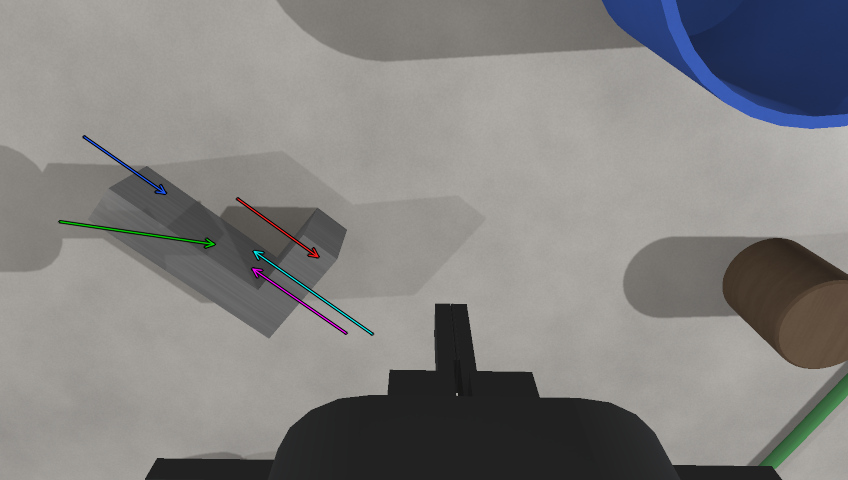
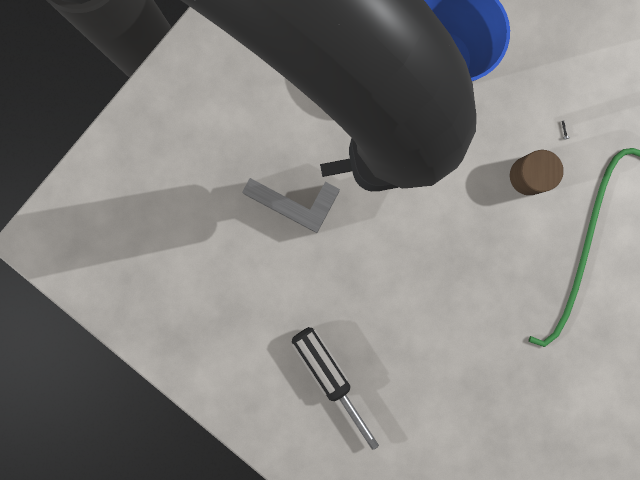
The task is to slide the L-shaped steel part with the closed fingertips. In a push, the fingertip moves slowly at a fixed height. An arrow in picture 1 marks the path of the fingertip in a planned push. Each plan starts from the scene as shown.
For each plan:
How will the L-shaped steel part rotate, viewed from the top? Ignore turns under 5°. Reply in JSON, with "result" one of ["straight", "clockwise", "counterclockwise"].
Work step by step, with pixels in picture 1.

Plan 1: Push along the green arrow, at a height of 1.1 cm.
Center of mass: (234, 253)
Path: (59, 221) to (213, 244)
Looking along the push, its line passes 0.1 cm left of the center of mass.
The fingertip meets that side 59° from head-on, so it slides along it, and the force ends up left of the center of mass.
That turns it clockwise.
Answer: {"result": "clockwise"}

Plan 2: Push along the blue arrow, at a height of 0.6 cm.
Center of mass: (234, 253)
Path: (84, 136) to (164, 193)
Looking along the push, its line passes 0.1 cm right of the center of mass.
That leaves almost no lever to turn it.
Answer: {"result": "straight"}

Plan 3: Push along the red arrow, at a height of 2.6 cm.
Center of mass: (234, 253)
Path: (237, 198) to (317, 256)
Looking along the push, its line passes 2.6 cm left of the center of mass.
Pushing on the left turns it clockwise.
Answer: {"result": "clockwise"}
